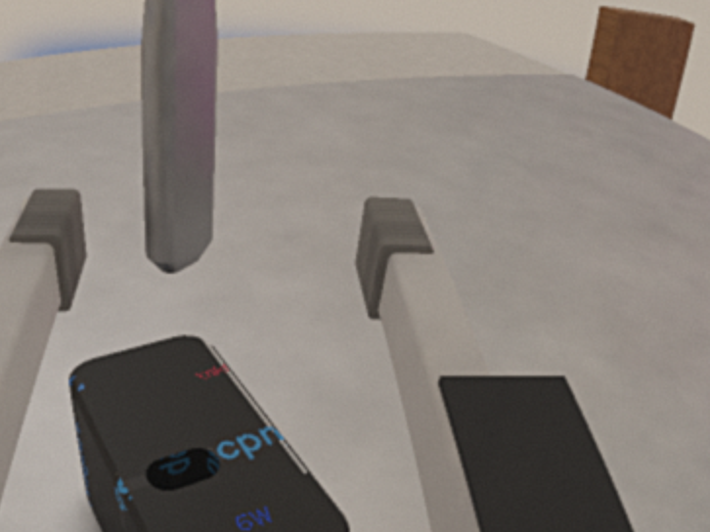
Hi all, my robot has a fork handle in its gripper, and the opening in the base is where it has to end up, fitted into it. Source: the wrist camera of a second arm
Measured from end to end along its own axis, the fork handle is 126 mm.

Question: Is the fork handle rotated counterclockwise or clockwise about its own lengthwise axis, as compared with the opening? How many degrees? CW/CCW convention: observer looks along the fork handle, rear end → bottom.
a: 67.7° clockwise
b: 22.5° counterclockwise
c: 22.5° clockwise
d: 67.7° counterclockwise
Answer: b
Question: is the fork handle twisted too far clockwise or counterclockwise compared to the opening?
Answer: counterclockwise
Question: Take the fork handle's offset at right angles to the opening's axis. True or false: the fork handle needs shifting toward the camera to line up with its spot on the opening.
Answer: False
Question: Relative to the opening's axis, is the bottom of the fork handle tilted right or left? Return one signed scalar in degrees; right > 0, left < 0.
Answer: 0.0
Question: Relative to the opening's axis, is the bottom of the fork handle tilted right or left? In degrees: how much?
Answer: 0.0°
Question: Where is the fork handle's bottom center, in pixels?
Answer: (179, 262)
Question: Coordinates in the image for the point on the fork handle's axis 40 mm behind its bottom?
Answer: (180, 65)
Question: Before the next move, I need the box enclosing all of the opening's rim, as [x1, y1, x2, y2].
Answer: [145, 447, 220, 490]
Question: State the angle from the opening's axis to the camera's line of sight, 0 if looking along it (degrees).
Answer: 41.4°
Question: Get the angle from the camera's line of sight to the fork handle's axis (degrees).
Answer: 58.6°
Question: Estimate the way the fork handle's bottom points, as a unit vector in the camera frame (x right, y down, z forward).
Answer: [-0.03, 0.83, 0.56]
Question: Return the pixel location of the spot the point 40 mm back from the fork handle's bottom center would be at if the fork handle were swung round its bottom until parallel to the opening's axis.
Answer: (180, 65)
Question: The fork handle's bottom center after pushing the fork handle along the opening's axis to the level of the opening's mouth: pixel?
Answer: (181, 474)
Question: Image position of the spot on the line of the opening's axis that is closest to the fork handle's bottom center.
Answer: (181, 257)
